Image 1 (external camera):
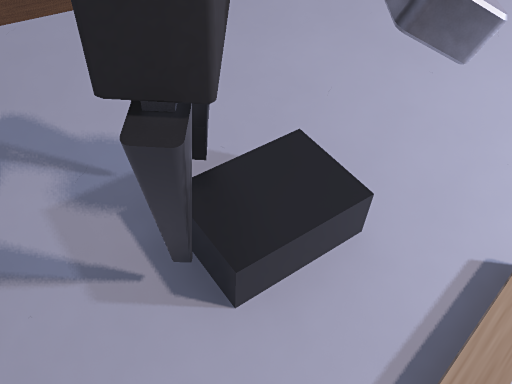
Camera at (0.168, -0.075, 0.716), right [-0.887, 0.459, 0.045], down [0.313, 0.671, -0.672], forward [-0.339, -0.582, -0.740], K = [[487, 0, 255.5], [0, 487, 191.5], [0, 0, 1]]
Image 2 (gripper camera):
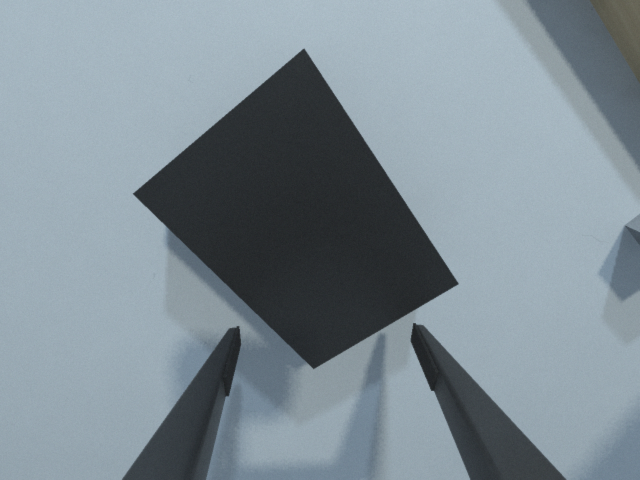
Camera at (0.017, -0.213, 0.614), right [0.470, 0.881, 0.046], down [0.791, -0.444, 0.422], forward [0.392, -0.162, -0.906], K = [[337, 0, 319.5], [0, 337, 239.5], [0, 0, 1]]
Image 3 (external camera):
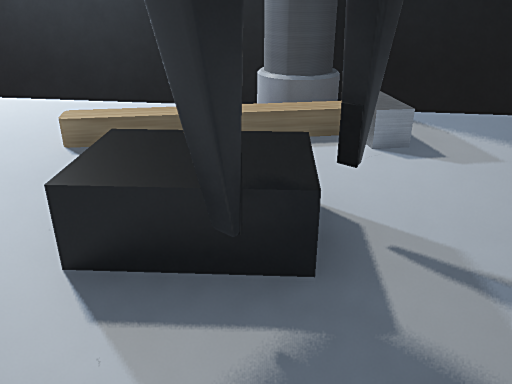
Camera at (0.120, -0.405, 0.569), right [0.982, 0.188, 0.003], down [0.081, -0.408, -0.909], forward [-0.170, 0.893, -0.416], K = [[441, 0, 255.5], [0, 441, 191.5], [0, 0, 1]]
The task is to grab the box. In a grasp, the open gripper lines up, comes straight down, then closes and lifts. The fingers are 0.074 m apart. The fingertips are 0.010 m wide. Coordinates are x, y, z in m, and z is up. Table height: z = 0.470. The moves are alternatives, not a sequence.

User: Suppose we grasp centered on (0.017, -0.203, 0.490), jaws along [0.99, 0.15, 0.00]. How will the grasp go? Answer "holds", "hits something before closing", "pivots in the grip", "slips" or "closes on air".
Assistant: hits something before closing

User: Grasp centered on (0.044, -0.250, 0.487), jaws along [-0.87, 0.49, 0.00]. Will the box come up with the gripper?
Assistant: No.
